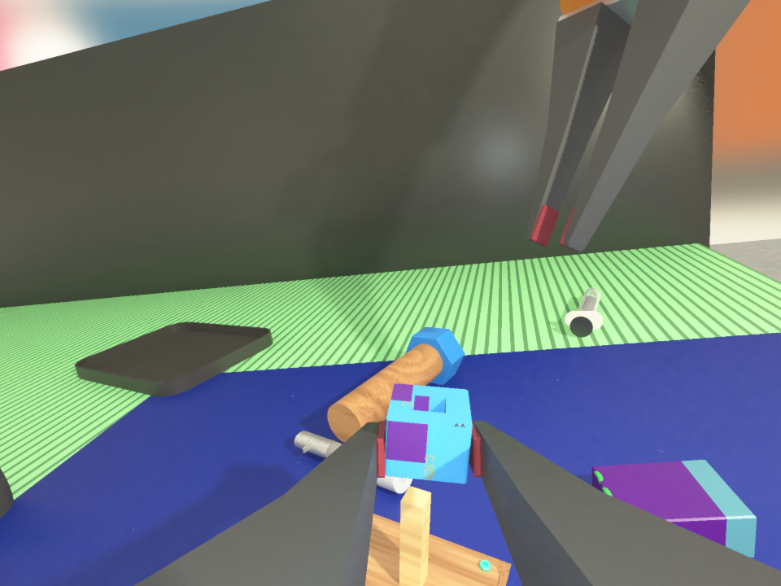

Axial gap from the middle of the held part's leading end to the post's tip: 0.0285 m
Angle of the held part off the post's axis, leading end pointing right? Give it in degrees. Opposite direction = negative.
-1.7
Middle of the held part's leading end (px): (426, 456)
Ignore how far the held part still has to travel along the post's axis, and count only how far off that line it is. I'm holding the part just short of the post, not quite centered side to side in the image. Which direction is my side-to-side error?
Rightward.
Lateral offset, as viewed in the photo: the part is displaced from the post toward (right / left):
Right
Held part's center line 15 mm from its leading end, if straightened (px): (427, 410)
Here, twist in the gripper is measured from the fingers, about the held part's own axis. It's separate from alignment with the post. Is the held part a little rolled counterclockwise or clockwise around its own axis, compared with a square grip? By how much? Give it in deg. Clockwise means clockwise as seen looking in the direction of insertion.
Clockwise, 4.8 deg
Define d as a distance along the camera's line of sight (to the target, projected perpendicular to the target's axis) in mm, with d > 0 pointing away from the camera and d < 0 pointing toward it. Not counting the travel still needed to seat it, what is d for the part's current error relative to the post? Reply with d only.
-15.6
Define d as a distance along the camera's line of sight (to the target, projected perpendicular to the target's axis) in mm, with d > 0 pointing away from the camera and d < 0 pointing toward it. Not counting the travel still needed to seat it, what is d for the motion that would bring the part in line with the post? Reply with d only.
15.6
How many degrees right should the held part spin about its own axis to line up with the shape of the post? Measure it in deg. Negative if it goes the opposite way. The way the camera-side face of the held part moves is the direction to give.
-18.7
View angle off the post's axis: 47.7 deg
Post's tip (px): (416, 496)
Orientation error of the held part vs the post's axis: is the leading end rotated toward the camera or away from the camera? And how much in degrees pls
Toward, 4.5 deg
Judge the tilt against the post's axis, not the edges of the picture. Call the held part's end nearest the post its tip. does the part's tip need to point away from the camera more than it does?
yes
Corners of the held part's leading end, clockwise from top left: (391, 432), (463, 439), (467, 485), (383, 476)
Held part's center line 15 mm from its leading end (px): (429, 408)
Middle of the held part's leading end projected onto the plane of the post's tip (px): (423, 535)
